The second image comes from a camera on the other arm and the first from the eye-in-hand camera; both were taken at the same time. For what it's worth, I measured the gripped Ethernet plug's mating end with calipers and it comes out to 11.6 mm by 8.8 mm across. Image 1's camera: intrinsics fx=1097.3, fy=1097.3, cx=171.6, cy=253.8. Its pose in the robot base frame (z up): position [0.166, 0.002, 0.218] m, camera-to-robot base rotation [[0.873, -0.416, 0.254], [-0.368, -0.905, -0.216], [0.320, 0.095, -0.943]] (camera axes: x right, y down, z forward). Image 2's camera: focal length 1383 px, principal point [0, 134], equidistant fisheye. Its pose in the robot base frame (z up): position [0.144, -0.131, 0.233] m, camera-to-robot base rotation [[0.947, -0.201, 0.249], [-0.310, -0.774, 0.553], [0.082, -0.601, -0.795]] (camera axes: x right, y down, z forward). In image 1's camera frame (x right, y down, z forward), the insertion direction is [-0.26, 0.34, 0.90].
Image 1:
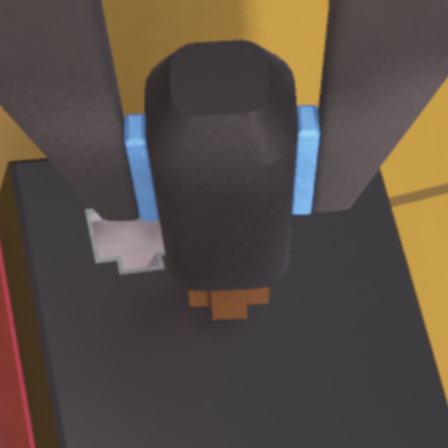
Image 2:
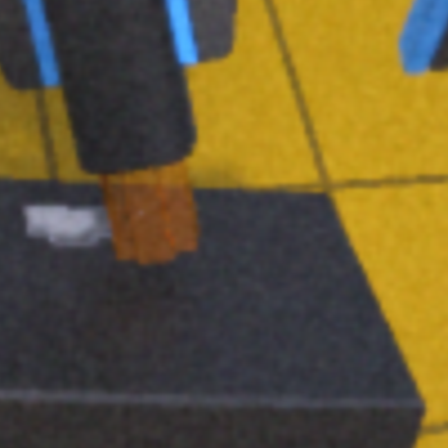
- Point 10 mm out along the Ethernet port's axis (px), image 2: [77, 163]
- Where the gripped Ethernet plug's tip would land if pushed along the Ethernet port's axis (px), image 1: [222, 291]
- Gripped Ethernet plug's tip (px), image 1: [228, 285]

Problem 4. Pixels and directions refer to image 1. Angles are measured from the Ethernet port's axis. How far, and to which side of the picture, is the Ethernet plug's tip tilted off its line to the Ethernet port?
18° to the right

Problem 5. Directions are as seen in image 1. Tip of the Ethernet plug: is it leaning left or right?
Right.

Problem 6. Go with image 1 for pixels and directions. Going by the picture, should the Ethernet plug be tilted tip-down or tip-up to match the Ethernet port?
tip-up

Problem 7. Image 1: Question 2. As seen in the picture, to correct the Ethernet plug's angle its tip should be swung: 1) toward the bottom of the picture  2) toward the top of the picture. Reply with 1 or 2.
2
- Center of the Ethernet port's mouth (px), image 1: [133, 231]

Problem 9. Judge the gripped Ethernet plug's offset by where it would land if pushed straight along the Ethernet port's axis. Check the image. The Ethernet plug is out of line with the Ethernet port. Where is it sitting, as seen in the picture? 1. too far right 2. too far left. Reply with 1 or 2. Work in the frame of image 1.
1

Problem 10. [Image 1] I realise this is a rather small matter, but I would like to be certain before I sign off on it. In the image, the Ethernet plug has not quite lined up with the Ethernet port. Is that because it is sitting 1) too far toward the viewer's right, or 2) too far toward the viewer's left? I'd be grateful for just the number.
1

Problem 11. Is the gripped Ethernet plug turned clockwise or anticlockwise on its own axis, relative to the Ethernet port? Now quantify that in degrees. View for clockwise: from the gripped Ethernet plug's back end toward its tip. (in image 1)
12° clockwise

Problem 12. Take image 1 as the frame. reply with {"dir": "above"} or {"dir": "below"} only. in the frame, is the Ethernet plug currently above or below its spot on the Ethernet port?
{"dir": "below"}

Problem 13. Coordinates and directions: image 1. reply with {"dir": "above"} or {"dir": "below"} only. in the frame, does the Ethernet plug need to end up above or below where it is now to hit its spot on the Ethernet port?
{"dir": "above"}
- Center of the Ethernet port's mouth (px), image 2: [70, 221]
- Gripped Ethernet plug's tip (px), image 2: [159, 246]
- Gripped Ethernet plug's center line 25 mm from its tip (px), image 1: [225, 209]
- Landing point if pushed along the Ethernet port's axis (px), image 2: [156, 264]
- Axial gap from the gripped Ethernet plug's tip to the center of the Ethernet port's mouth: 3.2 mm
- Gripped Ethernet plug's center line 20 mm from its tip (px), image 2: [132, 119]

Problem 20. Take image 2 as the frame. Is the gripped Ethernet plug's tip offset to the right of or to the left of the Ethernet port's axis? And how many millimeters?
13.5 mm right
